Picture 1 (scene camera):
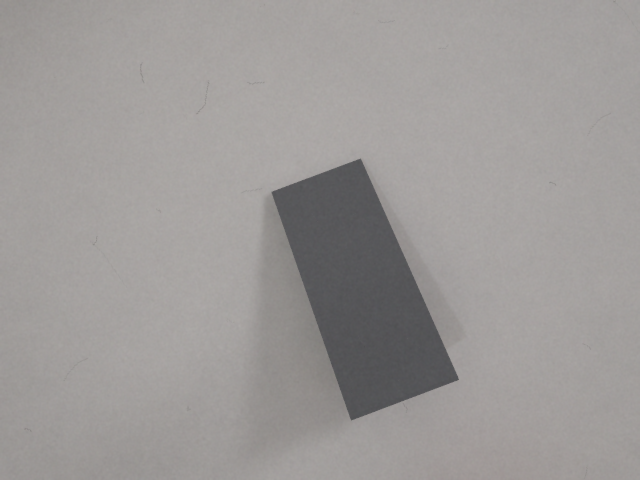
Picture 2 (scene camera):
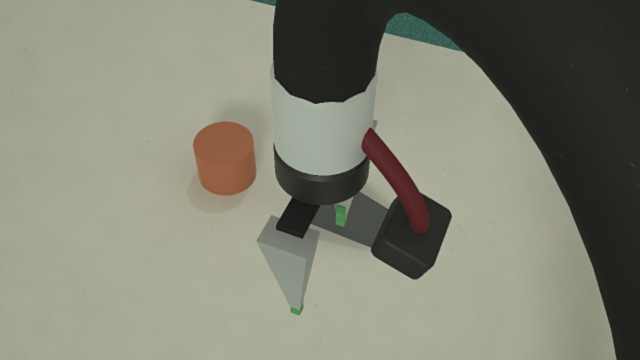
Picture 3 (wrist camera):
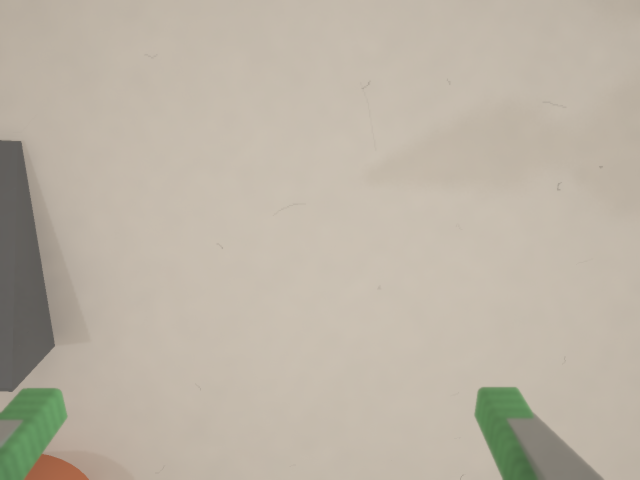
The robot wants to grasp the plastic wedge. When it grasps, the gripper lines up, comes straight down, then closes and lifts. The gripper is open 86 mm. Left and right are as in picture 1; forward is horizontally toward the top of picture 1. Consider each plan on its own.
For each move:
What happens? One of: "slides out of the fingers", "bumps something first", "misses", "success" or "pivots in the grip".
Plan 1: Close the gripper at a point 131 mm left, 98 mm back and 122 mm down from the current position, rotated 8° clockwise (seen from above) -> success
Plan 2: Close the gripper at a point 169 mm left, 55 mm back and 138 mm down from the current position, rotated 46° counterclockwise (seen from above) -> slides out of the fingers
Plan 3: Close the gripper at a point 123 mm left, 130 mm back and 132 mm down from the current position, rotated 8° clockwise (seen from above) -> success
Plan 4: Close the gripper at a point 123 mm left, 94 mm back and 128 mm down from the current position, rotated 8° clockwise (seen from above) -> success
